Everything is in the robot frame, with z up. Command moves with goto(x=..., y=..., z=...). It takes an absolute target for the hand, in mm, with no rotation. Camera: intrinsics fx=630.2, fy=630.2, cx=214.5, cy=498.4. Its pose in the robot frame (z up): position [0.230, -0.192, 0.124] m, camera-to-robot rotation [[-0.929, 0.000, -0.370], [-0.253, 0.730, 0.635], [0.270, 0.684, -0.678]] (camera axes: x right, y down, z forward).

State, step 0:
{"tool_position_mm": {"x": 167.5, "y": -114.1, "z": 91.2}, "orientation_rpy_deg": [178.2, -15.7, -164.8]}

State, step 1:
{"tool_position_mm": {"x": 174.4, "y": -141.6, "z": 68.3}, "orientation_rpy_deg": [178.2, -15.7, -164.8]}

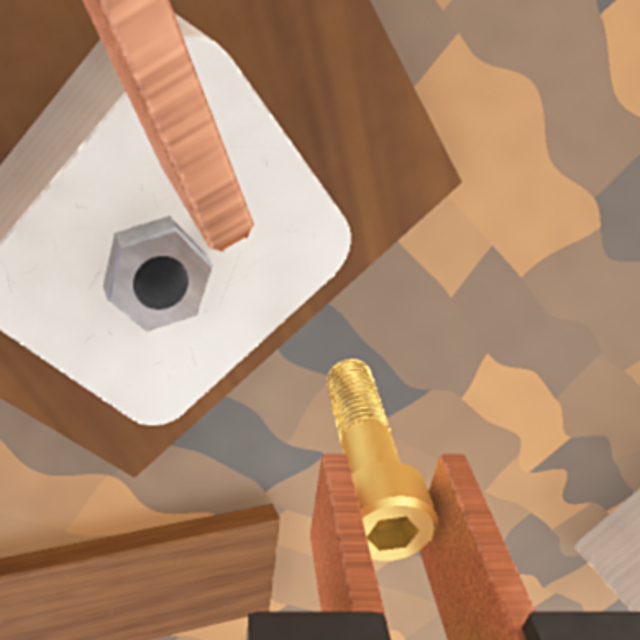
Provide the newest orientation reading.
[178.2, -15.7, -164.8]
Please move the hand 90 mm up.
goto(x=174.4, y=-141.6, z=158.3)
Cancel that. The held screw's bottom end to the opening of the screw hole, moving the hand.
goto(x=211.3, y=-153.3, z=66.1)
